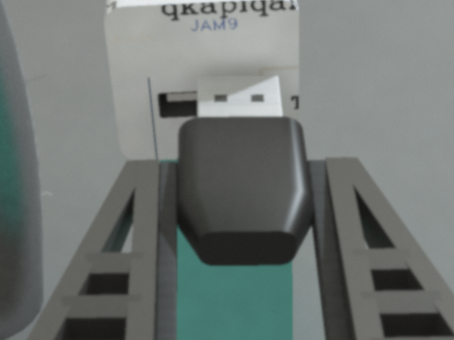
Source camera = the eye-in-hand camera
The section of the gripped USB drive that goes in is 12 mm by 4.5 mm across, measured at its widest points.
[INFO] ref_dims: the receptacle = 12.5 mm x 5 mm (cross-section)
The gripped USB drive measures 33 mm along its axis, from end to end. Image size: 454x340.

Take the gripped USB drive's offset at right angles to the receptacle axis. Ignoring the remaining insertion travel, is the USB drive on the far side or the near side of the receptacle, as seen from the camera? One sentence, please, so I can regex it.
It is on the near side.

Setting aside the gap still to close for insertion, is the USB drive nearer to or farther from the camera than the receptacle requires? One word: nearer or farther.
nearer

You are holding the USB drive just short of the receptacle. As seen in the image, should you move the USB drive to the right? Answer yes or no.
No

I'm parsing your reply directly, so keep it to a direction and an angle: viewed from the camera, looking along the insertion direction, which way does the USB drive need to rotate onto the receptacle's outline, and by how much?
counterclockwise 2.8°

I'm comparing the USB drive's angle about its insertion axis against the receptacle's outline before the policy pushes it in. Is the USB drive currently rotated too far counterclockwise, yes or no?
No.
